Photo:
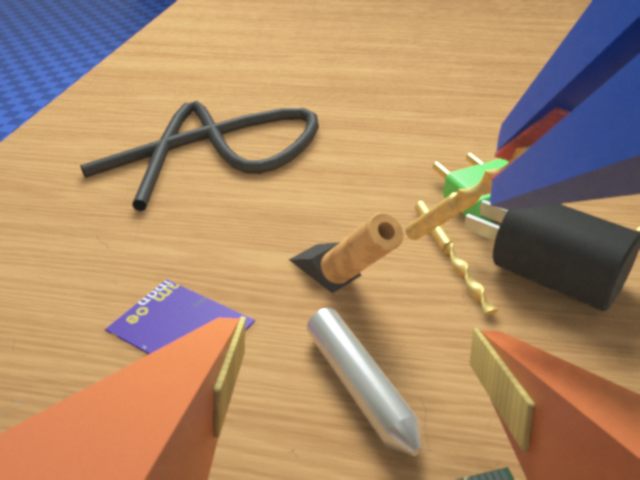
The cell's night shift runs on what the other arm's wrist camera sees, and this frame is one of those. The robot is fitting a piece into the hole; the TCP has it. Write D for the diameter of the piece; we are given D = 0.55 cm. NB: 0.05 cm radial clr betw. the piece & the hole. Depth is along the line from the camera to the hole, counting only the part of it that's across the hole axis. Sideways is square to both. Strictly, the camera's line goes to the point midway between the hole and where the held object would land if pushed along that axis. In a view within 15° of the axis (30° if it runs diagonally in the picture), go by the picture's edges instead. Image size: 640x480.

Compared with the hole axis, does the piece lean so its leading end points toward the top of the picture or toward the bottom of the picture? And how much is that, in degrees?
0°
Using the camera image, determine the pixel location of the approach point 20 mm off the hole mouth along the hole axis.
(417, 207)
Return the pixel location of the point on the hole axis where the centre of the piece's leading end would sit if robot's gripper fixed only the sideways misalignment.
(404, 217)
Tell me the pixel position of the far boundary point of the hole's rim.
(392, 226)
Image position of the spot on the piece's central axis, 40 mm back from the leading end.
(474, 191)
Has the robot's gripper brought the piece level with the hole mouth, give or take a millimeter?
no
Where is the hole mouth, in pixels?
(386, 230)
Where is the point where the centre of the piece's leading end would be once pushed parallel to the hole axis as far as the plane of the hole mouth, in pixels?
(395, 244)
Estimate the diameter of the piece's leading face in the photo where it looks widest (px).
14 px
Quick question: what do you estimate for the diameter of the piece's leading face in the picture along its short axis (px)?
13 px
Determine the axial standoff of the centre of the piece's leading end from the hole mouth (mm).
11.6 mm
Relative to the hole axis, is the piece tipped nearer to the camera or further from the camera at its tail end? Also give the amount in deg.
nearer, 11°
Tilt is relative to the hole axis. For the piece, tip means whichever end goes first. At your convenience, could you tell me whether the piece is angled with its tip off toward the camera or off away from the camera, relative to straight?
Away
